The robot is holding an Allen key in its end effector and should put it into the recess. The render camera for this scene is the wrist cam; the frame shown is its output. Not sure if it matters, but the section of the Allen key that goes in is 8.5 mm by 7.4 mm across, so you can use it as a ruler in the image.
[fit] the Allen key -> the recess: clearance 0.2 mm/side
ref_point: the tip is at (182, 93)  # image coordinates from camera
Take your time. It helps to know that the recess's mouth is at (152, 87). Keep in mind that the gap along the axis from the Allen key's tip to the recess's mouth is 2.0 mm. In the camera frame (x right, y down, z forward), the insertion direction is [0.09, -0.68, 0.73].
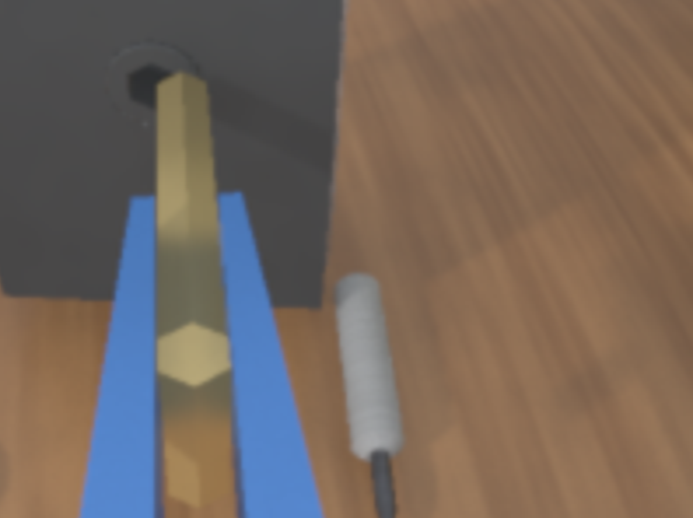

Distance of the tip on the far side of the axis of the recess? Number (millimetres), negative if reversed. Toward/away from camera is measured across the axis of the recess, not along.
-1.3
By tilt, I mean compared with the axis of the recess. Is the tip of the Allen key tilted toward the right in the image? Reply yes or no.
no
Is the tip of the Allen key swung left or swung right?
It's swung left.
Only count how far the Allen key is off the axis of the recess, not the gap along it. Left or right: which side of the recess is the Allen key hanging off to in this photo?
right
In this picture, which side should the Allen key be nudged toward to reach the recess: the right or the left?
It should be nudged toward the left.
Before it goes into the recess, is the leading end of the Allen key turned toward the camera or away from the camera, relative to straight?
away
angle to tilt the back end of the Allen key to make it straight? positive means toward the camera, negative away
-3.4°
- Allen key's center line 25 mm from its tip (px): (186, 196)
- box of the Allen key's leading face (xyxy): [161, 74, 203, 112]
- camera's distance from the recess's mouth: 14.0 cm
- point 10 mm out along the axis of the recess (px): (143, 125)
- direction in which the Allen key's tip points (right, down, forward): [-0.03, -0.66, 0.75]
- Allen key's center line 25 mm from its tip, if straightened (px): (162, 201)
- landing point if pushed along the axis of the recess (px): (183, 86)
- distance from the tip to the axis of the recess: 4.9 mm
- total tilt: 7.5°
